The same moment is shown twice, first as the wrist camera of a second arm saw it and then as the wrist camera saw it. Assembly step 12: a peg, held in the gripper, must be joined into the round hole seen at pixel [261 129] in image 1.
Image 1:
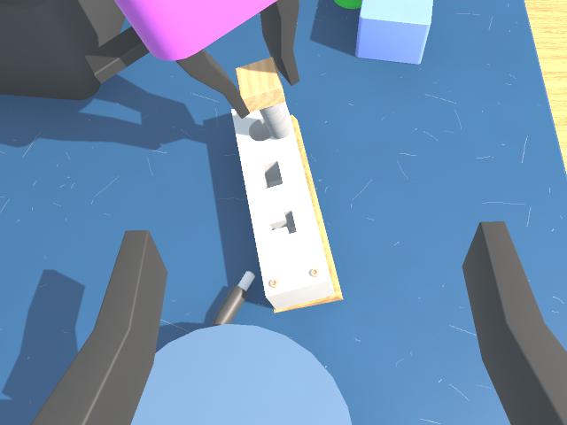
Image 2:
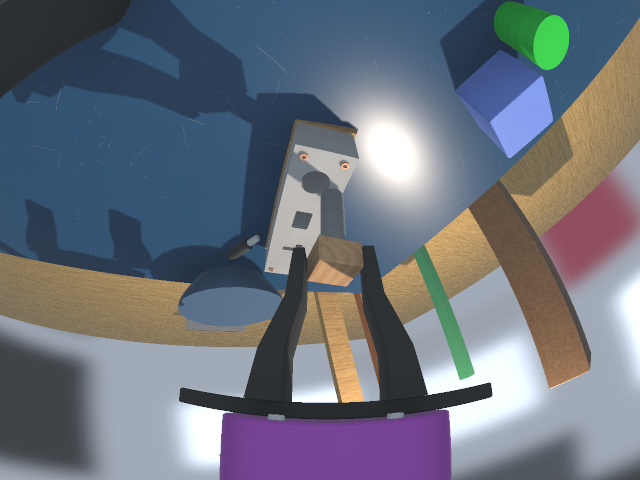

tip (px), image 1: x=280, y=129
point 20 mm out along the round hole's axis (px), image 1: x=252, y=108
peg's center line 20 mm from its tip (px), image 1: x=271, y=109
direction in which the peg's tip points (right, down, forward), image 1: [0.24, 0.40, 0.88]
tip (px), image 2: x=332, y=196
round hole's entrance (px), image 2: x=315, y=182
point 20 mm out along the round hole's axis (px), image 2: x=316, y=210
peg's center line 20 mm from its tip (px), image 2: x=332, y=225
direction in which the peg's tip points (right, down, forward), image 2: [0.01, -0.81, 0.59]
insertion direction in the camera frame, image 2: [-0.03, -0.80, 0.60]
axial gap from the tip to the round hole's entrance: 2.3 mm
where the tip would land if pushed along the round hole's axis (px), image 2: x=331, y=193
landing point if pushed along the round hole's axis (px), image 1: x=281, y=131
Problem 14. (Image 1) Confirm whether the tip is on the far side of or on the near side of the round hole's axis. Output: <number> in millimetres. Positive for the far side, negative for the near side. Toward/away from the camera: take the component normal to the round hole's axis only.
-6.8
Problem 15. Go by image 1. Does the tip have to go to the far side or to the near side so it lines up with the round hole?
far side
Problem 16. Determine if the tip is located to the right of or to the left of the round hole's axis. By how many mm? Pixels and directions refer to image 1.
9.9 mm right
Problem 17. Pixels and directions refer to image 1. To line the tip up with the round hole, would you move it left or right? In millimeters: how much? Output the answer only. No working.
9.9 mm left
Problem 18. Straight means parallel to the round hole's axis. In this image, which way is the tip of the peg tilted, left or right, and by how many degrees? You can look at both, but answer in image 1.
Right, 2 degrees
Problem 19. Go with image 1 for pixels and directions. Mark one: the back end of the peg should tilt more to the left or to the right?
right
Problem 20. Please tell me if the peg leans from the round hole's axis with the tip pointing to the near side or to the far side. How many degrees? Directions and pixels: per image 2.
1 degree to the near side
